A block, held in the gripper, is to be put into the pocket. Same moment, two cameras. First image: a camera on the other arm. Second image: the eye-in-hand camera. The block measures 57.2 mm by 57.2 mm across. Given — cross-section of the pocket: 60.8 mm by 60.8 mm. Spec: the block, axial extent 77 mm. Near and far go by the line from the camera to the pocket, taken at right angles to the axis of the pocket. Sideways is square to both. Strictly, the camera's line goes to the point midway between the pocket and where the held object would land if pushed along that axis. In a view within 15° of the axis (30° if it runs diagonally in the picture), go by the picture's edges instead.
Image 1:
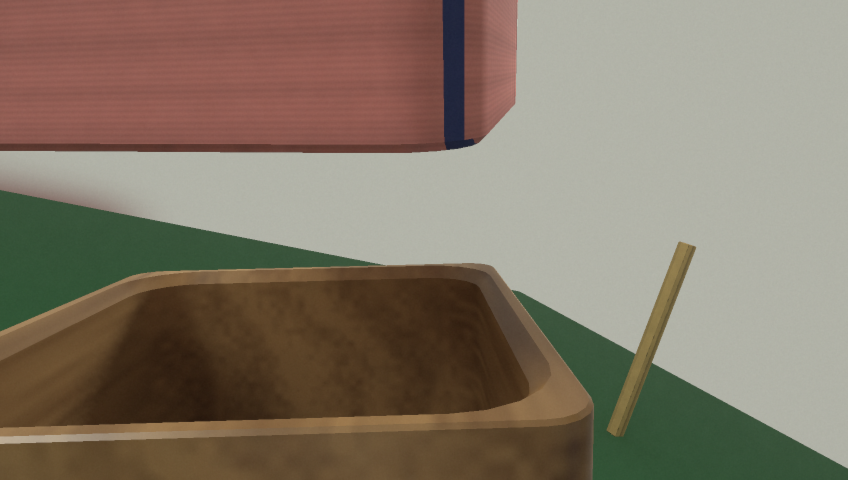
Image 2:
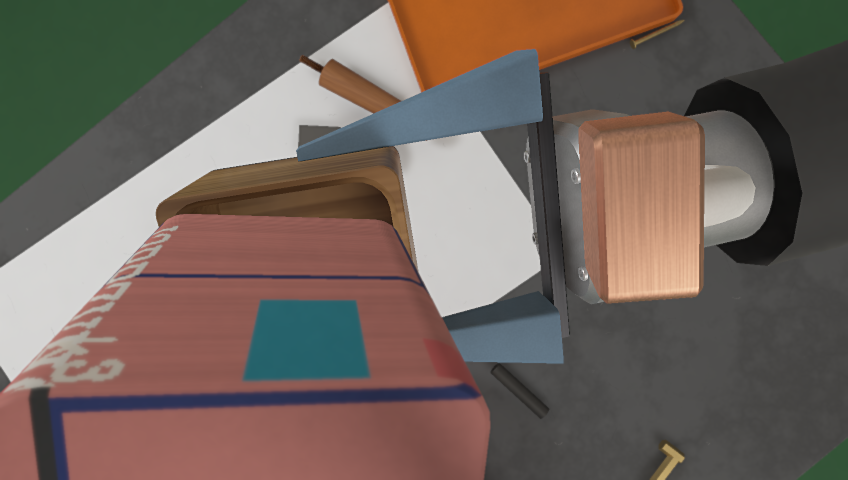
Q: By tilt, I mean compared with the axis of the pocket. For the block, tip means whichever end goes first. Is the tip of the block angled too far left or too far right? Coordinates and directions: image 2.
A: Too far left
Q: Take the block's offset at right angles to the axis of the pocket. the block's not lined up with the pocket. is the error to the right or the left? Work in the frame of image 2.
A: to the left
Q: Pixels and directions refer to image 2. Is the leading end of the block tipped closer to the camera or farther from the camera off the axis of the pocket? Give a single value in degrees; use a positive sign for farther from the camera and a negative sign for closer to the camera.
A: 4
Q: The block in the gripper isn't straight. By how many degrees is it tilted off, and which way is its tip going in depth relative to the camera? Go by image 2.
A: 4°, tip away from the camera
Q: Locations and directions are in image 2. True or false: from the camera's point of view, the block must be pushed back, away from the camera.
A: True
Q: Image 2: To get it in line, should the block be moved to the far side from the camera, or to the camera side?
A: To the far side from the camera, 2.5 mm.
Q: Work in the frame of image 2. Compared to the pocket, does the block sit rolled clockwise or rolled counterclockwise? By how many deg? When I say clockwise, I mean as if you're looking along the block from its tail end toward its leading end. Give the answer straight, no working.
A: 13° clockwise
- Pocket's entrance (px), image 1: (275,314)
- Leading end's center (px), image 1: (283,121)
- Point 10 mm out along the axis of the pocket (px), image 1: (271,241)
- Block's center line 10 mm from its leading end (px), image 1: (275,40)
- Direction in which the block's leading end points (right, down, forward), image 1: [0.02, 0.96, 0.28]
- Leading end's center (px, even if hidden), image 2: (282,327)
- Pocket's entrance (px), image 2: (299,296)
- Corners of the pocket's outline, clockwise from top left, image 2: (168,213), (384,179), (418,370), (224,400)
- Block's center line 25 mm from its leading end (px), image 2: (277,378)
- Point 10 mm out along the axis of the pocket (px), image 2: (294,310)
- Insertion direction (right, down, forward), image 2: [-0.04, -0.31, 0.95]
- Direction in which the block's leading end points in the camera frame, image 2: [-0.18, -0.28, 0.94]
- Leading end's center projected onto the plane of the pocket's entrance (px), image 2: (299,287)
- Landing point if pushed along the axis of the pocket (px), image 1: (294,314)
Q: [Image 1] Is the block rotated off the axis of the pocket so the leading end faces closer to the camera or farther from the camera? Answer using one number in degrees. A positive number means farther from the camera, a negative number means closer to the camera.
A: 8
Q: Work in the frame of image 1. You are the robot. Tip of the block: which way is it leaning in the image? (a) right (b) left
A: a
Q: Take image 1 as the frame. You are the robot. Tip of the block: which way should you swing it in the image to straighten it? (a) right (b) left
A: b
